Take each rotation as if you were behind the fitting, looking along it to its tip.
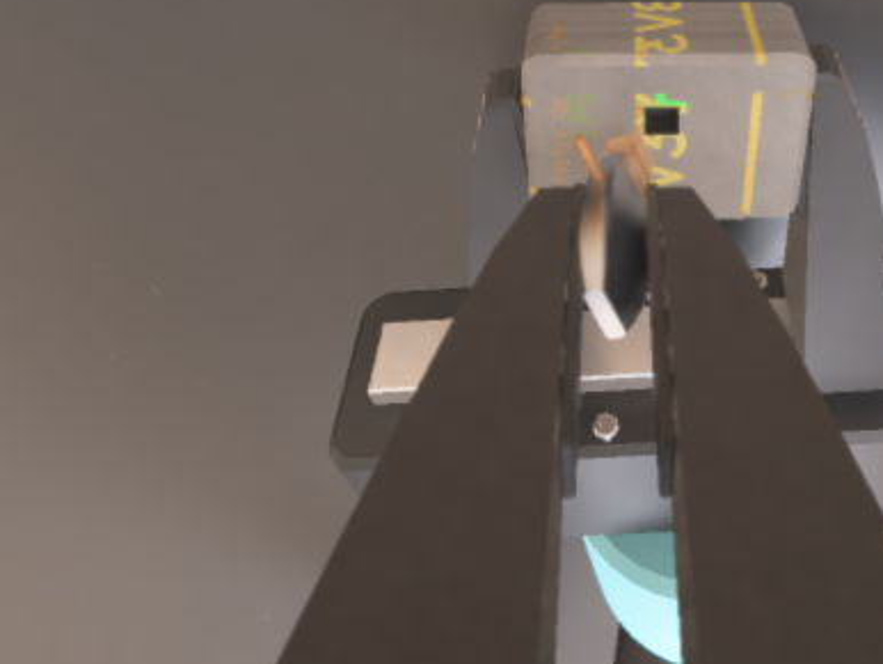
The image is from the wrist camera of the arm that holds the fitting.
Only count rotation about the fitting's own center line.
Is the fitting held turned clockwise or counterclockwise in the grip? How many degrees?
22.4° counterclockwise
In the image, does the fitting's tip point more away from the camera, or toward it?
away
